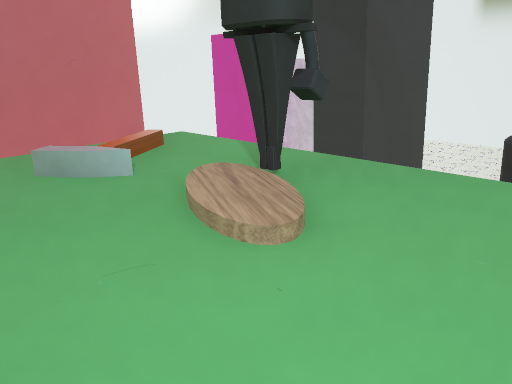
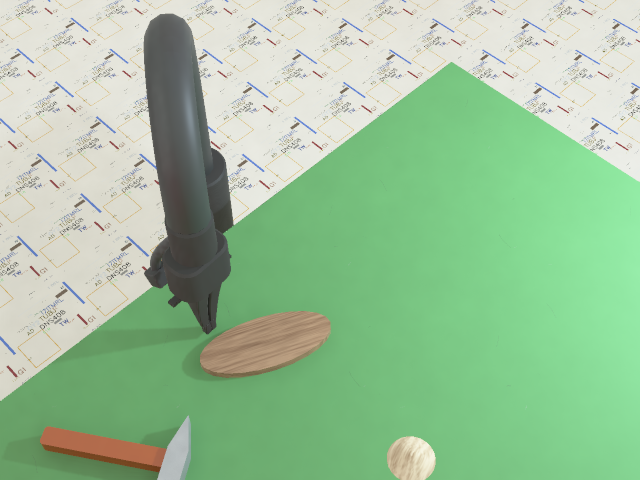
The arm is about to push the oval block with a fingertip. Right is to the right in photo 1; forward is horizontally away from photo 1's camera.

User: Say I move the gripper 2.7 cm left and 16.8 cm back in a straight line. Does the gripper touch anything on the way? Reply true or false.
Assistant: true
